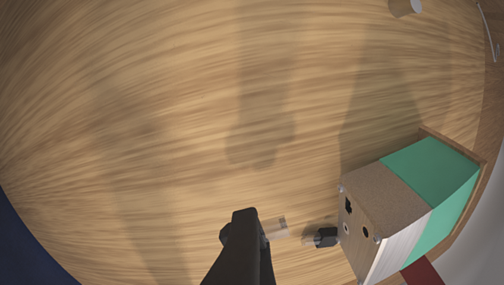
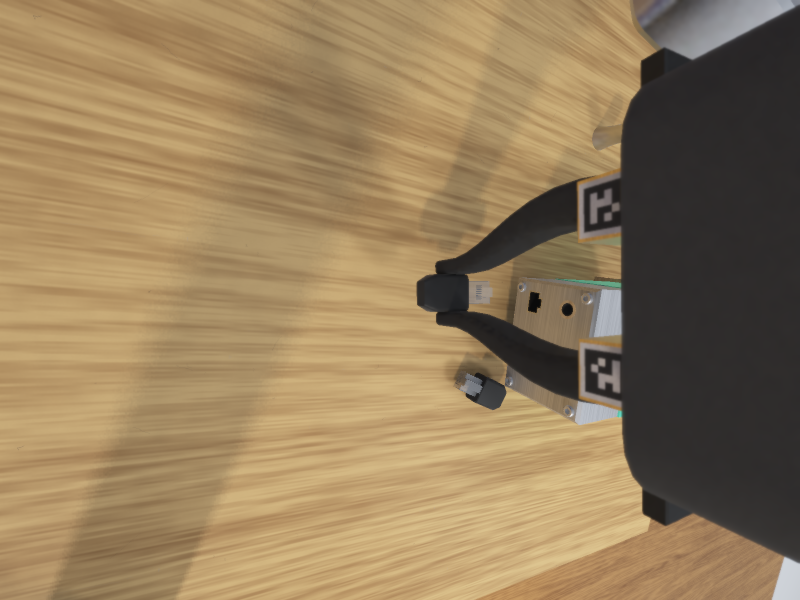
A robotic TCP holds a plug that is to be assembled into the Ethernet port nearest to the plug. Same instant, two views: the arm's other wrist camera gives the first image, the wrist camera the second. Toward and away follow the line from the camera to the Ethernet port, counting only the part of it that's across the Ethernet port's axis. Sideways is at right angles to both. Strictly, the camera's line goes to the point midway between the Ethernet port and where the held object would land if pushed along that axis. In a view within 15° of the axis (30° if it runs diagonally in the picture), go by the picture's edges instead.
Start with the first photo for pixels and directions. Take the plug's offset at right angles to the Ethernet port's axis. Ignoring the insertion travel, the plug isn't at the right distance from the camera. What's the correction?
Move it farther from the camera.

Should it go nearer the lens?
No

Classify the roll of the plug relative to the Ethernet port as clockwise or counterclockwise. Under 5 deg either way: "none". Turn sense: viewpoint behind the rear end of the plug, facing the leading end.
Counterclockwise

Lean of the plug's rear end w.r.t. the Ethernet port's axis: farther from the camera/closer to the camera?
Farther

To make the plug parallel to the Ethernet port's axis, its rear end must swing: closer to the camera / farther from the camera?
Closer
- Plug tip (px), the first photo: [287, 225]
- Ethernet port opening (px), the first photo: [347, 205]
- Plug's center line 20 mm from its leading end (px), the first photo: [253, 234]
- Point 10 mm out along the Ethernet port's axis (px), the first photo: [333, 211]
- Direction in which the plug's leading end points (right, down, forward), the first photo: [0.95, -0.30, -0.08]
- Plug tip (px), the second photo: [485, 292]
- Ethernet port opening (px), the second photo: [533, 302]
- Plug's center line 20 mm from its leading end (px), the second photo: [454, 292]
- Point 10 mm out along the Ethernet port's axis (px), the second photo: [521, 302]
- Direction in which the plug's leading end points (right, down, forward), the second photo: [0.91, -0.02, 0.42]
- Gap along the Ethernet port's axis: 40.1 mm
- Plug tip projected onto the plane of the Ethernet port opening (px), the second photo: [539, 293]
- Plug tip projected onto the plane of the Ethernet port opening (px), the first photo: [350, 203]
